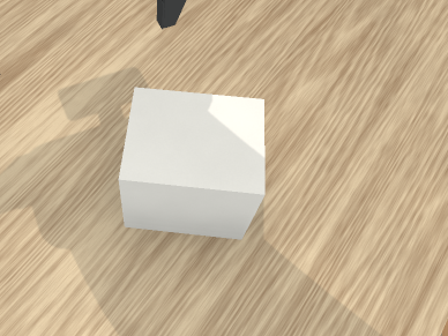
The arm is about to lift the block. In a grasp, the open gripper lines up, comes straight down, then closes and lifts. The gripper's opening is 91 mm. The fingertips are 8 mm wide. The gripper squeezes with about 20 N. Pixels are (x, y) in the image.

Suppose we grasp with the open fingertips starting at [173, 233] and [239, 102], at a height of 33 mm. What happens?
It's held firmly, and lifts cleanly.
